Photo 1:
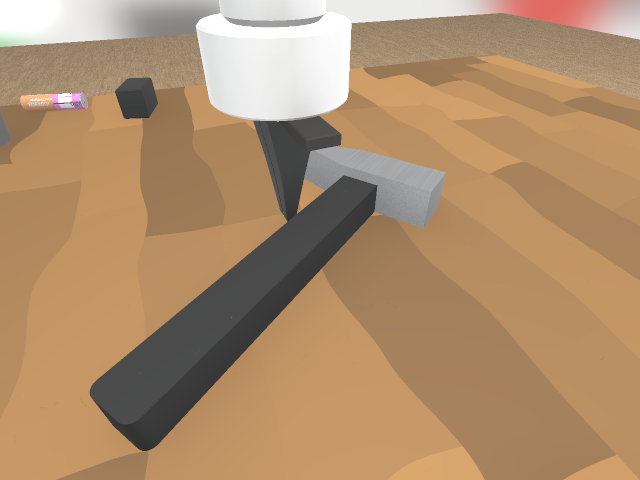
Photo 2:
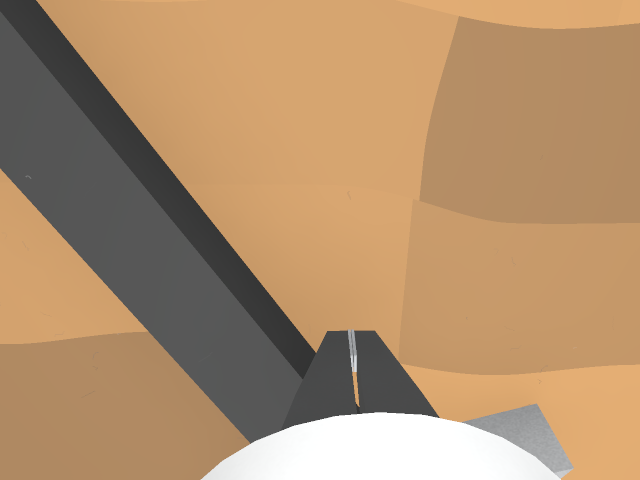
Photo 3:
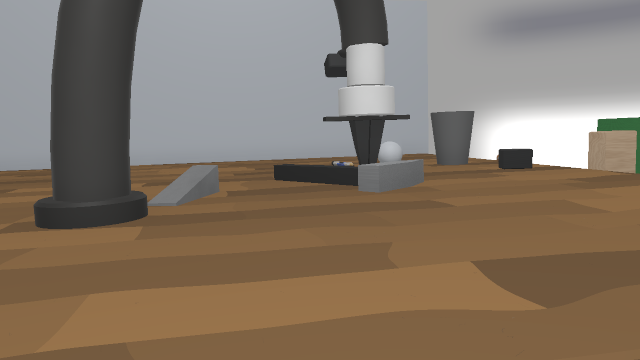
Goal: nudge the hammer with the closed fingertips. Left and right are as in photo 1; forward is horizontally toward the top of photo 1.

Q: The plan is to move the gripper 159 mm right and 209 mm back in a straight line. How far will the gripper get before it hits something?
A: About 6 mm
